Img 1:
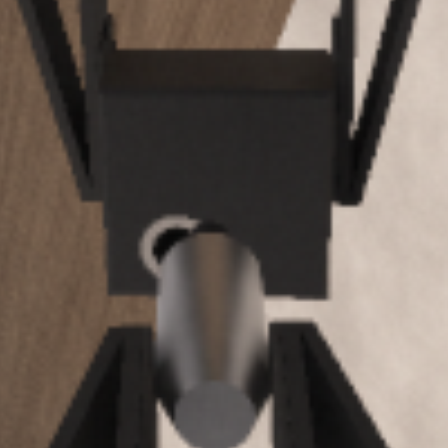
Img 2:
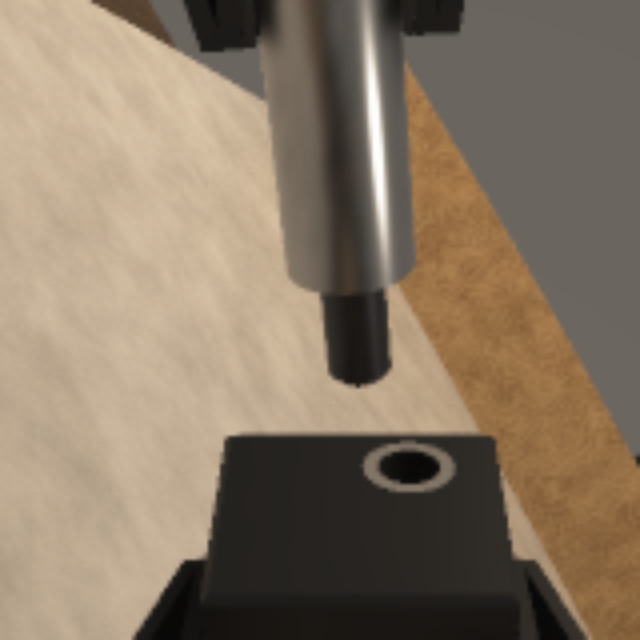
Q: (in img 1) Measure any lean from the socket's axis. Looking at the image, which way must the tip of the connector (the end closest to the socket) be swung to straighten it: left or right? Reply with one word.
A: right
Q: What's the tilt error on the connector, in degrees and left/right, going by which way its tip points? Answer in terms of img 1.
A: 3° left
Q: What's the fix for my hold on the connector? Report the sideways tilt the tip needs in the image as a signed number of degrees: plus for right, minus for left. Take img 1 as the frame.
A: 3°
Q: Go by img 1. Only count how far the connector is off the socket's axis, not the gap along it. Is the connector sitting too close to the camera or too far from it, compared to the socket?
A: Too close
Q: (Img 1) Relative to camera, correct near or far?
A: Far
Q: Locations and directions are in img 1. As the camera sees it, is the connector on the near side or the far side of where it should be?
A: the near side
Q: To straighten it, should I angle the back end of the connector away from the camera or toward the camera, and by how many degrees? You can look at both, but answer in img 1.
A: Away from the camera, 5 degrees
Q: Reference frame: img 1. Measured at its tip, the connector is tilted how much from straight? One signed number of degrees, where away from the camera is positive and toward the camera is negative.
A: +5°
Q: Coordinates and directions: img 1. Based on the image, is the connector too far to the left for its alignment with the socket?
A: No
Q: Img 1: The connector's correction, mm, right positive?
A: -3 mm
